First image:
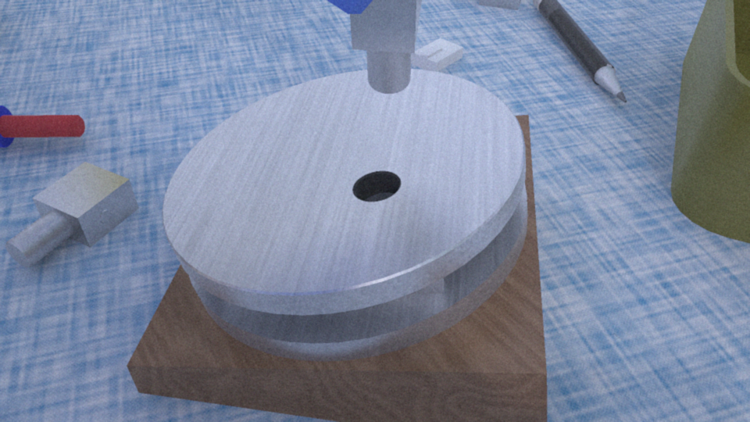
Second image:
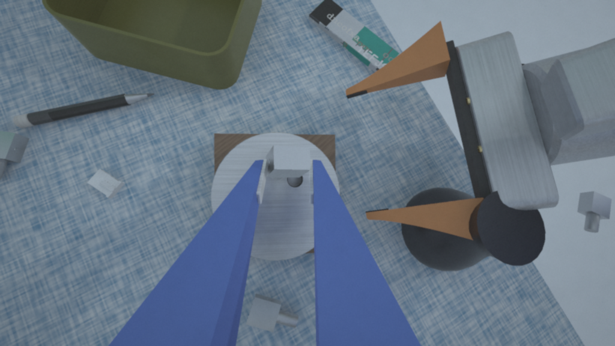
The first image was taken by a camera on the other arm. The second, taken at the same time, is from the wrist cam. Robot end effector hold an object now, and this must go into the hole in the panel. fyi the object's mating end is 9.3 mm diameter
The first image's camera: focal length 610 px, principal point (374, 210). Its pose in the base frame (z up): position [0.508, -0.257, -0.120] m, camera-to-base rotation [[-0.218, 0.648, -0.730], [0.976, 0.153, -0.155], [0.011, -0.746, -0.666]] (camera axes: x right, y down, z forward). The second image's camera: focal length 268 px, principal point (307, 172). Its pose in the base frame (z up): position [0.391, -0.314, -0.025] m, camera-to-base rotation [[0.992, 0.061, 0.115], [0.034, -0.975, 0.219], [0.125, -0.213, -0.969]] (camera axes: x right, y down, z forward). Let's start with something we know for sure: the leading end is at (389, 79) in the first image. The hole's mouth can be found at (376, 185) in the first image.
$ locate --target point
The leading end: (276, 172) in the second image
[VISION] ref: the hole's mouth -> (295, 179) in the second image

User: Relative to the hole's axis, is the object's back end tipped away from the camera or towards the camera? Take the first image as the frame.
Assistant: Towards
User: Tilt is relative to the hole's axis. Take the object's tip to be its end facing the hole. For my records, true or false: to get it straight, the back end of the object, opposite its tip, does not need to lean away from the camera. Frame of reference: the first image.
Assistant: False
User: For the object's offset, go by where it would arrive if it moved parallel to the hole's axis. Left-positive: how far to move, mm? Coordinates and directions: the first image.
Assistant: 8 mm
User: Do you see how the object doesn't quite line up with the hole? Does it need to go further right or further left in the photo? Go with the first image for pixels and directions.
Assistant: It needs to go further left.
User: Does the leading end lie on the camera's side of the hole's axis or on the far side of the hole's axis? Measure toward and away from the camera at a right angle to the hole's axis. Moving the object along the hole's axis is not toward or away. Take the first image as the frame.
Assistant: Far side
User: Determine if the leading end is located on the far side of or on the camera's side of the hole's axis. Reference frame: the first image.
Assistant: Far side
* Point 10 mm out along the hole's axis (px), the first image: (368, 149)
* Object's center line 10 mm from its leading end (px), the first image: (388, 42)
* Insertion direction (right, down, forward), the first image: [0.18, 0.75, 0.63]
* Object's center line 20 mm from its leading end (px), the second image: (284, 165)
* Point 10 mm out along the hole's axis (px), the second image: (296, 179)
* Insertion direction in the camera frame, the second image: [-0.13, 0.02, 0.99]
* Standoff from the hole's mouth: 0.019 m
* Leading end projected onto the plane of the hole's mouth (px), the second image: (276, 173)
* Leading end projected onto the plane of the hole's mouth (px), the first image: (402, 150)
